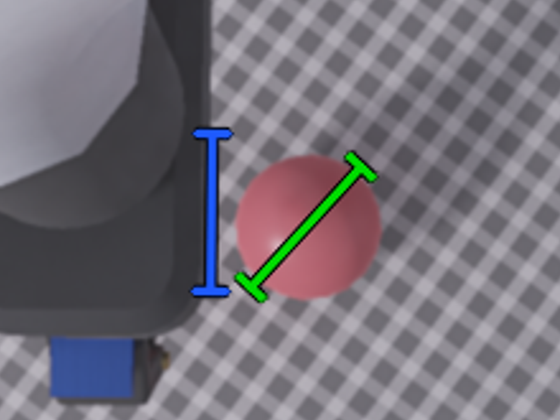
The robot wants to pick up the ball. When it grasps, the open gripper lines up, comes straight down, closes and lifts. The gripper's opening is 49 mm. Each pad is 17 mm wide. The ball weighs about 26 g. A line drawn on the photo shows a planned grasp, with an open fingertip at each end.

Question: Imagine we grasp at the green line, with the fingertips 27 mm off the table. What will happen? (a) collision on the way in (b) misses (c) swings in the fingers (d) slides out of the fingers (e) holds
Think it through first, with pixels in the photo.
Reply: Open fingertips: [250, 287] and [361, 167]
Way in: clear.
The fingers overlap it by 17 mm from their tips.
Width at the pads: 41 mm
Once gripped, the pads press on it about 10° from head-on.
Weight: about 26 g
Center of mass: [308, 227], 0 mm horizontally from the middle of where it's gripped
The pads can hold that.
Answer: e
